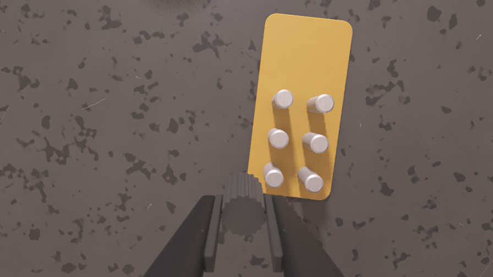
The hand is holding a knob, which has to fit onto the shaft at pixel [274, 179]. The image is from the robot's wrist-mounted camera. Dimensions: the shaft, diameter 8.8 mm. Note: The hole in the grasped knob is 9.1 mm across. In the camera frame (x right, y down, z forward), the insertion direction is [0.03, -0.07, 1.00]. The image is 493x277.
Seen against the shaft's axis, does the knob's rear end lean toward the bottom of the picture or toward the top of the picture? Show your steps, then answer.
Leading end at (243, 189)
20 mm back along its center line: (243, 215)
If it were straight, that would be at (241, 204)
The difference has a component of 11.2 px toward the bottom of the picture
At about 2.92 px/mm, that's 11.2 / 2.92 = 3.8 mm
Its rear end leans asin(3.8 / 20) = 11° that way, so its leading end points toward the top of the picture
Answer: down
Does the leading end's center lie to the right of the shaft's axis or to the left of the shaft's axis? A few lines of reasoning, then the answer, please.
Leading end at (243, 189), shaft at (274, 179)
Gap along the axis ≈ 22.0 mm
Pushed straight on, it lands at (244, 178)
Its miss has a component of 29.8 px to the left
Scale that way ≈ 2.11 px/mm
Offset = 29.8 / 2.11 = 14.1 mm
Answer: left
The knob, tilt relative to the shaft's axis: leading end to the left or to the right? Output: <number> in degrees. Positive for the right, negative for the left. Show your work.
Leading end at (243, 189)
20 mm back along its center line: (243, 215)
If it were straight, that would be at (241, 204)
The difference has a component of 1.6 px to the right
At about 2.98 px/mm, that's 1.6 / 2.98 = 0.5 mm
Its rear end leans asin(0.5 / 20) = 1° that way, so its leading end points to the left
Answer: -1
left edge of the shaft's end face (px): (267, 179)
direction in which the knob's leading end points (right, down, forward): [0.00, -0.26, 0.97]
